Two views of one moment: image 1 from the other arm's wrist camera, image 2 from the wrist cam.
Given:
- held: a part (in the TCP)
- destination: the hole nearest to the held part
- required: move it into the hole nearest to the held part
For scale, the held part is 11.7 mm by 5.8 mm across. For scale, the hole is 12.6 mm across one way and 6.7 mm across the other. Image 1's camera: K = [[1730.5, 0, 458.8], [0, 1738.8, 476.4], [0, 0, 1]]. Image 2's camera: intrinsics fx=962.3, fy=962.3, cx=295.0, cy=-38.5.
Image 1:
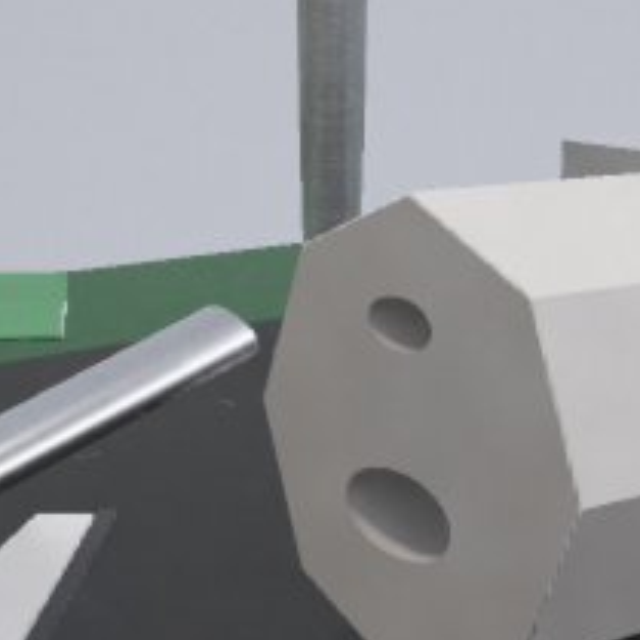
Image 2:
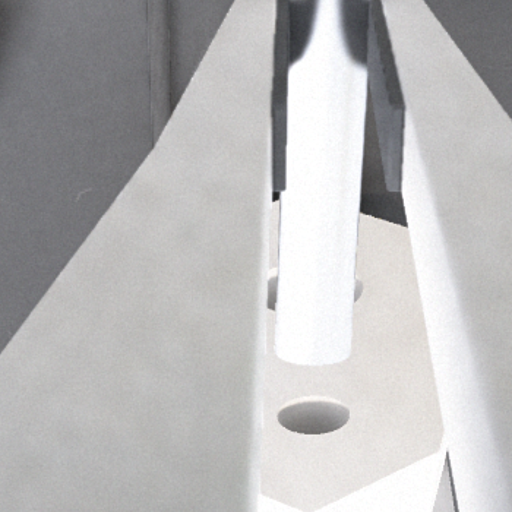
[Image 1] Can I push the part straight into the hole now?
No. Swing the part's rear end 18.6 deg toward the top of the picture and 7.8 deg toward the viewer, pivoting on its tip. Move the part 2 mm toward the bottom of the picture and 1 mm away from the viewer. Then guide it straight in.
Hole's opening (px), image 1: (399, 324)
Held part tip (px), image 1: (230, 330)
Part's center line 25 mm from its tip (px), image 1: (39, 432)
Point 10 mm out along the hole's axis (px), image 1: (333, 333)
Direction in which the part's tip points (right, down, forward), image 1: [0.76, -0.47, 0.45]
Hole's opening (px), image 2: (313, 414)
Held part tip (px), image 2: (312, 351)
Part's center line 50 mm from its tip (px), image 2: (327, 53)
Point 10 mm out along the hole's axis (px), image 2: (314, 385)
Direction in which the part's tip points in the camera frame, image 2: [-0.03, 0.95, 0.32]
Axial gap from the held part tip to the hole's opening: 25 mm
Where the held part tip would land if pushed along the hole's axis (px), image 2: (311, 427)
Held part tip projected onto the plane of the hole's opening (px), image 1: (401, 307)
